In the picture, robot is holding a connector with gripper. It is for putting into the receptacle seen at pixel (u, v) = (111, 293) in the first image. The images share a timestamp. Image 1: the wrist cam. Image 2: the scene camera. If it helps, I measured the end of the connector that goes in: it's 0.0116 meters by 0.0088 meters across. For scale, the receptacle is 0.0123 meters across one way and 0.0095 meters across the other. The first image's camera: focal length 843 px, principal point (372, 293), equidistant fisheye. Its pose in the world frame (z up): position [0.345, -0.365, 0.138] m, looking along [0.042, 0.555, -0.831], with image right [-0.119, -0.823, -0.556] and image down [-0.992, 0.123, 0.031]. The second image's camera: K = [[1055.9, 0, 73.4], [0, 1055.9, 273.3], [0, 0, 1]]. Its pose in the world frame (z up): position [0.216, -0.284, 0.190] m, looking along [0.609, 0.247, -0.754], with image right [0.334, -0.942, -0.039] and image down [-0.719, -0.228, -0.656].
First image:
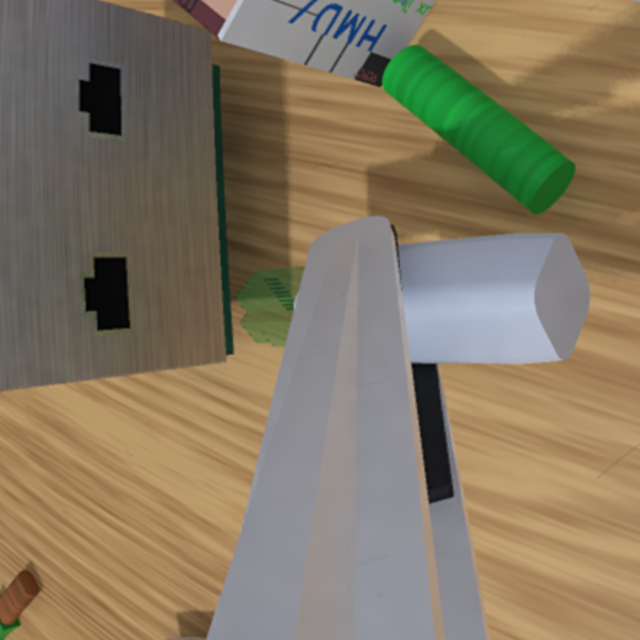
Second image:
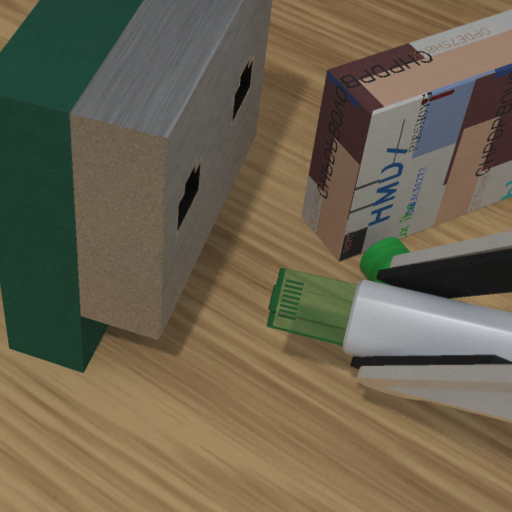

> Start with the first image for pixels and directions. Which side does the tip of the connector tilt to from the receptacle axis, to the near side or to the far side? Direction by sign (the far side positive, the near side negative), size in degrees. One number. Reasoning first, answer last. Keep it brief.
If it were straight, the connector would be seen about 49° from end-on
It's seen about 44° from end-on
Its tail end leans 49 - 44 = 5° to the near side, so its tip points to the far side
=> +5

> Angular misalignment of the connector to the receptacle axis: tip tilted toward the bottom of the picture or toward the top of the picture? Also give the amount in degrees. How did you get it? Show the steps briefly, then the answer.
Tip at (263, 308)
50 mm back along its center line: (529, 297)
If it were straight, that would be at (544, 292)
The difference has a component of 4.0 px toward the bottom of the picture
At about 7.52 px/mm, that's 4.0 / 7.52 = 0.5 mm
Its tail end leans asin(0.5 / 50) = 1° that way, so its tip points toward the top of the picture
=> 1 degree up

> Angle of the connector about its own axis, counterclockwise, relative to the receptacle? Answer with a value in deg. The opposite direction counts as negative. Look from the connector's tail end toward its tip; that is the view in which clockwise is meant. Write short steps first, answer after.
Across its tip, its midline runs from (244, 284) to (281, 332)
Matched to the receptacle, that would run from (261, 274) to (265, 343)
So it's rolled about 43° counterclockwise
=> +43

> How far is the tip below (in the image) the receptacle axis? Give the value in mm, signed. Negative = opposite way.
+4.4

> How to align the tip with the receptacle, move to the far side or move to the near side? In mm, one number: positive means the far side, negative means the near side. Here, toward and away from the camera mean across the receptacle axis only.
-16.1

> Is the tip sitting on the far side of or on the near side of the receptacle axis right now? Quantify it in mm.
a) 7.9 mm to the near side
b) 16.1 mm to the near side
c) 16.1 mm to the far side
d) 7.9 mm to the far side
c

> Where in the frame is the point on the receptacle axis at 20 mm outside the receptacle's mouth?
(192, 286)

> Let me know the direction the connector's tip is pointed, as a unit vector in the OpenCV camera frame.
[-0.78, 0.04, 0.63]

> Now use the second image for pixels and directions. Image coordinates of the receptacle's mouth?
(188, 196)

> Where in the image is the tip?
(276, 297)

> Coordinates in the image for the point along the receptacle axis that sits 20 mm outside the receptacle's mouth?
(291, 224)

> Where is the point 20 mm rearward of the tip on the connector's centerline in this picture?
(380, 321)

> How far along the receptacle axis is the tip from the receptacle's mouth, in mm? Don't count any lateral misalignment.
20.1 mm

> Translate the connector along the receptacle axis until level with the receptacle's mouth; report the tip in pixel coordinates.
(178, 268)

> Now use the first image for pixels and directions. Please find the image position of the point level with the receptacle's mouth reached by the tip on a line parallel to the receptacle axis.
(181, 313)

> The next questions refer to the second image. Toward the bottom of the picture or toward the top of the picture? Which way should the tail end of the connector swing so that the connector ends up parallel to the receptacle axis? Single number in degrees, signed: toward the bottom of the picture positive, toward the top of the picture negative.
+3

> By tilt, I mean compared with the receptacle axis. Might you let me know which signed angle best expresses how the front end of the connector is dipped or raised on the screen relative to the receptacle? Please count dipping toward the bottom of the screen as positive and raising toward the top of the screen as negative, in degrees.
+3°

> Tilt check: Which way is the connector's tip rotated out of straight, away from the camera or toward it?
The tip is rotated 4° away from the camera.

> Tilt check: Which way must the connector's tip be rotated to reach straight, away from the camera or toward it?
The tip must be rotated 4° toward the camera.
